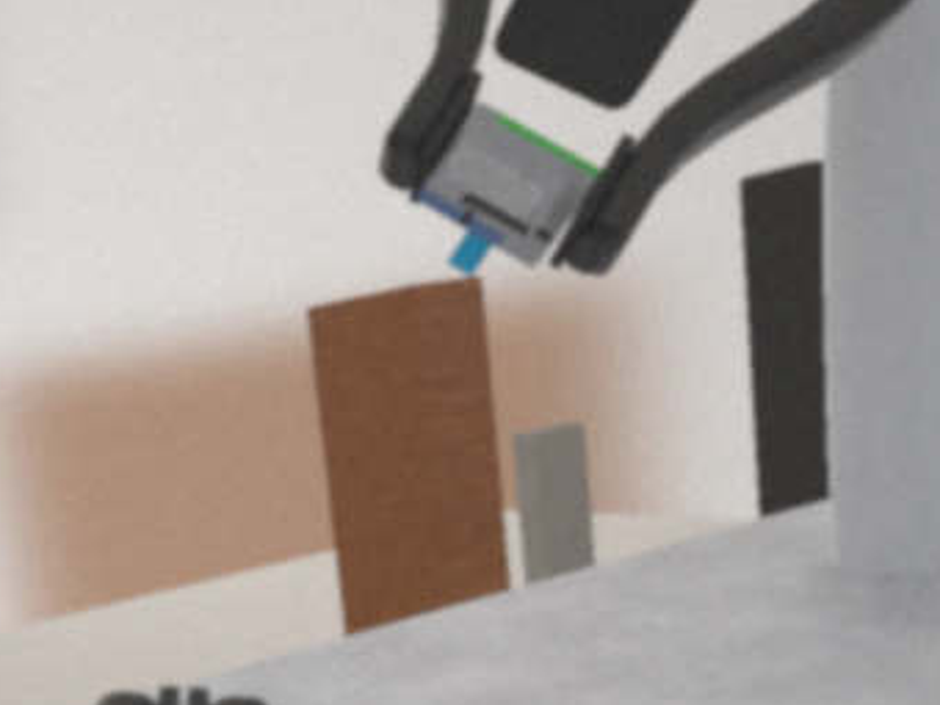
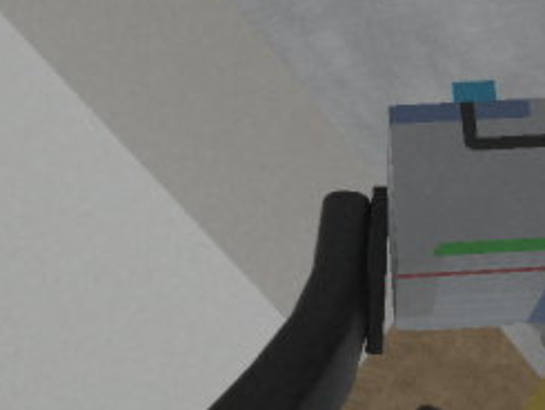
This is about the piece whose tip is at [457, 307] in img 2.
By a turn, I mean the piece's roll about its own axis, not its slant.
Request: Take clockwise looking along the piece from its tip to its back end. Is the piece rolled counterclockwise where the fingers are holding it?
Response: no
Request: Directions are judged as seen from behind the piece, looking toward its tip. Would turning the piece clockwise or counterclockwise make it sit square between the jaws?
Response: clockwise
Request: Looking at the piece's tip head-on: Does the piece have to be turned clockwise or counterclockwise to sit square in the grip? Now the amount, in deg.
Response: counterclockwise, 6°
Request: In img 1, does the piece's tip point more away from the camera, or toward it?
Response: toward
